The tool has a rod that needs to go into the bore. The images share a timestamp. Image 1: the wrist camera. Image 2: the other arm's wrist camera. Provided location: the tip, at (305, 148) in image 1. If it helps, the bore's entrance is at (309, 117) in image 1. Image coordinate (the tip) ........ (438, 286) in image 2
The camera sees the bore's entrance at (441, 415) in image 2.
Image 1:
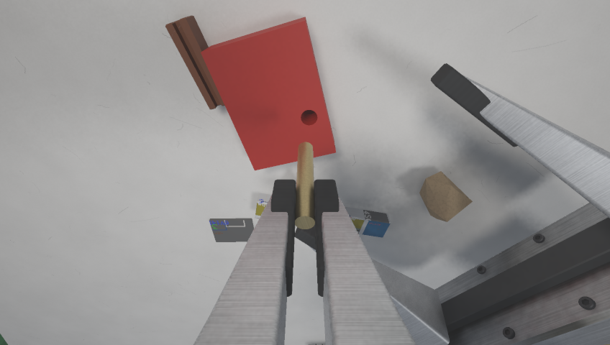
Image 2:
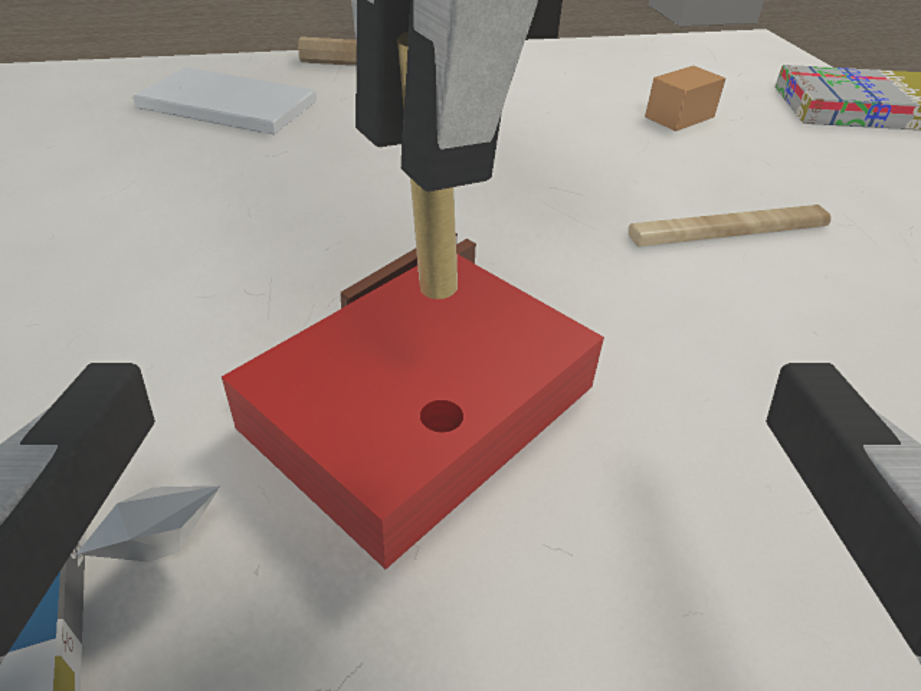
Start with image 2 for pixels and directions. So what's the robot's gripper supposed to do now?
Tilt the rod's rear end 4° right and 3° away from the camera, pivoting on its tip. Shift the rod 1.1 mm right and 1.1 mm towards the camera. Then push it straight in.
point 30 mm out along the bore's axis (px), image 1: (309, 146)
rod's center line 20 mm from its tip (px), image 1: (305, 179)
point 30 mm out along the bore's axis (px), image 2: (445, 293)
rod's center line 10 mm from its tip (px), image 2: (435, 236)
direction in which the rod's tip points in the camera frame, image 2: [0.03, 0.71, 0.70]
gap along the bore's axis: 30.5 mm
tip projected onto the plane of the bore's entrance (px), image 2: (435, 411)
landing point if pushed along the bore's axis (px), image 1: (306, 118)
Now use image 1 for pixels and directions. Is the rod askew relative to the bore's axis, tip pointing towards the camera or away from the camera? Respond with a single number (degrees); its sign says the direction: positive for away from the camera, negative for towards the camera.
-5
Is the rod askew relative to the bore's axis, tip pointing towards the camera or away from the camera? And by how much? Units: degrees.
5° towards
